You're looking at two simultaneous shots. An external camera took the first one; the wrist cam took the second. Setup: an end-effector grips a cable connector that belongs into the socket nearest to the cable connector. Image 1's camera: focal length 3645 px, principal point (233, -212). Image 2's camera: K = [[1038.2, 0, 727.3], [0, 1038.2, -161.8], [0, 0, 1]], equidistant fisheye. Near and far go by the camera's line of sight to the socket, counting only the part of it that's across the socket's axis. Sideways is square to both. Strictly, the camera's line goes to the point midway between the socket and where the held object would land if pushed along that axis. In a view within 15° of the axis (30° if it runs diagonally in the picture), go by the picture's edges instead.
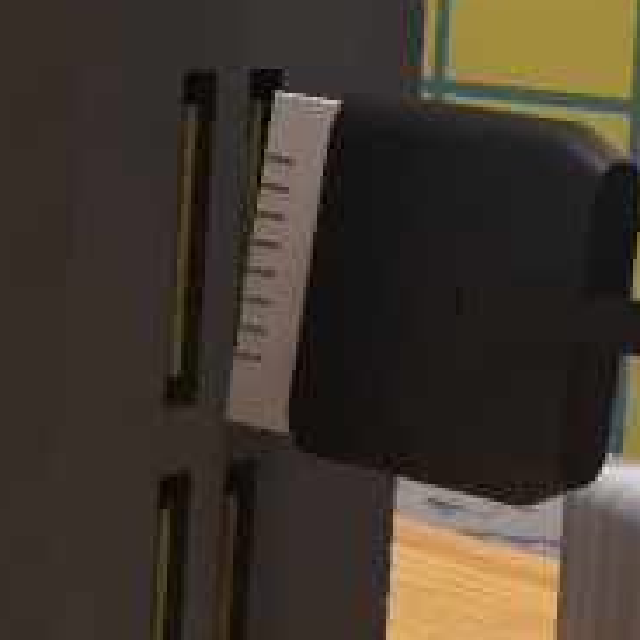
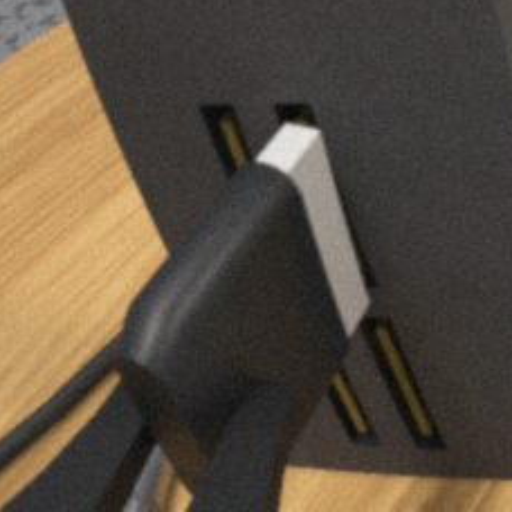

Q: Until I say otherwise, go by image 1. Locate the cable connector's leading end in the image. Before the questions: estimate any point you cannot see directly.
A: (266, 256)

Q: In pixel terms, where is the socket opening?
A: (256, 234)

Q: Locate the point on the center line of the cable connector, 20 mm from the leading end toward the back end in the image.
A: (419, 287)

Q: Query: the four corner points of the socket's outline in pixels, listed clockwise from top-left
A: (251, 69), (282, 68), (261, 397), (229, 402)

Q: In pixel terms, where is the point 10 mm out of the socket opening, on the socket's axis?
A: (341, 245)

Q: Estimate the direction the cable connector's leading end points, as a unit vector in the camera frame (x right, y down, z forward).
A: [-0.73, -0.06, 0.68]

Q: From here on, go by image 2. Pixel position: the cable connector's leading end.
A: (329, 219)

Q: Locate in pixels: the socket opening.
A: (326, 201)

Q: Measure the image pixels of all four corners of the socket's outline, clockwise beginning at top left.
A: (271, 103), (310, 102), (378, 288), (343, 288)

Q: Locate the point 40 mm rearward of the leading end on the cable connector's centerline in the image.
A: (184, 432)

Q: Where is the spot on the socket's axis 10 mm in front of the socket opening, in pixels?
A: (303, 248)

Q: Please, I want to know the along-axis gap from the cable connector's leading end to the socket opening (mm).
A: 1.2 mm

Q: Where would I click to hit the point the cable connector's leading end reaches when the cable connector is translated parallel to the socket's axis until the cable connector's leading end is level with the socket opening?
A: (331, 213)

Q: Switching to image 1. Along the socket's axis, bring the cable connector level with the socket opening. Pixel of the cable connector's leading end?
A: (255, 255)

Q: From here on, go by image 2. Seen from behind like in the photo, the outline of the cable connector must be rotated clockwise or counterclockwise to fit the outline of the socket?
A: counterclockwise

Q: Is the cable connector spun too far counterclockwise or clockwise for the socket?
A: Clockwise

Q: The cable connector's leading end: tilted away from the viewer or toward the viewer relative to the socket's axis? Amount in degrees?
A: toward, 7 deg

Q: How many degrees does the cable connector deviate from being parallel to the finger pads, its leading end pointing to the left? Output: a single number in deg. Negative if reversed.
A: -9

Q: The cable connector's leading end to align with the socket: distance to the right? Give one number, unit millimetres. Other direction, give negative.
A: -1.4

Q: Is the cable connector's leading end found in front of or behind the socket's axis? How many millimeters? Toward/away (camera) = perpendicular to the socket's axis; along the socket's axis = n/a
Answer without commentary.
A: behind, 1.6 mm

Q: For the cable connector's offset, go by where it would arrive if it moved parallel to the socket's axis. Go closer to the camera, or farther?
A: Closer.

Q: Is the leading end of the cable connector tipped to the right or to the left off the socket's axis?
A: right
